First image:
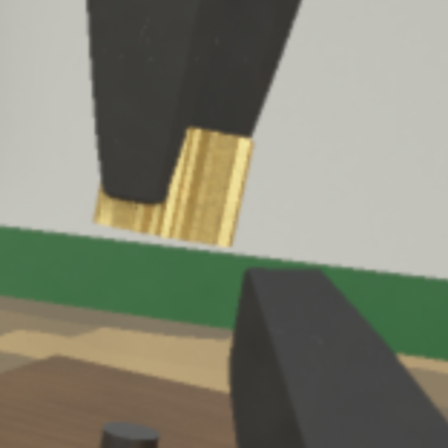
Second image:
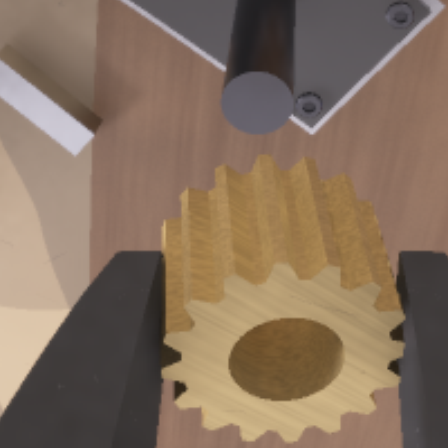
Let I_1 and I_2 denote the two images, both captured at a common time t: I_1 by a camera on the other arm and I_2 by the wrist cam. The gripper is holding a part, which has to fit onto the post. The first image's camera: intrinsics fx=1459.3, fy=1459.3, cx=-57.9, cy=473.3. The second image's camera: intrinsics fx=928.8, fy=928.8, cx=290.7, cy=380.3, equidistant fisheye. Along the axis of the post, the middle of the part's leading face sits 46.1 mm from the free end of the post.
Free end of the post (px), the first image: (130, 430)
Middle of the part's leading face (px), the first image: (161, 234)
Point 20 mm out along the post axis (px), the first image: (143, 348)
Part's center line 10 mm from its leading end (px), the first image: (170, 190)
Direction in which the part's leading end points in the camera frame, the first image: [-0.17, 0.96, 0.22]
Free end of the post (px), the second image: (257, 103)
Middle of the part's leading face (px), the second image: (270, 247)
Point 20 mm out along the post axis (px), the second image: (252, 159)
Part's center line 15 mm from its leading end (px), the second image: (280, 314)
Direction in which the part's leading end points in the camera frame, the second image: [-0.11, -0.72, 0.69]
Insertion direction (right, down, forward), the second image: [0.01, -0.72, 0.70]
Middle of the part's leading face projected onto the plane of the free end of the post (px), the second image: (277, 97)
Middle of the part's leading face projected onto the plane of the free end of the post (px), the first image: (132, 426)
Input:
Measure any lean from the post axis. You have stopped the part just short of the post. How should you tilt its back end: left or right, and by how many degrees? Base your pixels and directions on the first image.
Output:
Left, 3°
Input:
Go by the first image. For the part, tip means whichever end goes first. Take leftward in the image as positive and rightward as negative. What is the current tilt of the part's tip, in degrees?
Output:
3°
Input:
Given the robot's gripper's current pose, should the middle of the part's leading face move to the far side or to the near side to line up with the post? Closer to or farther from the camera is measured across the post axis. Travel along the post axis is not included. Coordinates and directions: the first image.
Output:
Near side
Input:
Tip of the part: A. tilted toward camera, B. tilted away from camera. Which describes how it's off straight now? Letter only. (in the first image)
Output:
A
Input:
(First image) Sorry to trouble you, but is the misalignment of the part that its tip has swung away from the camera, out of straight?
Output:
No
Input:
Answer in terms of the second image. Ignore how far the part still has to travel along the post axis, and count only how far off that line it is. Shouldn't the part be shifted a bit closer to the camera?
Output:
No
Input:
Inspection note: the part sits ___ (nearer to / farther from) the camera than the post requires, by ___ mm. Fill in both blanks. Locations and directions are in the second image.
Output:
Nearer to, 2 mm
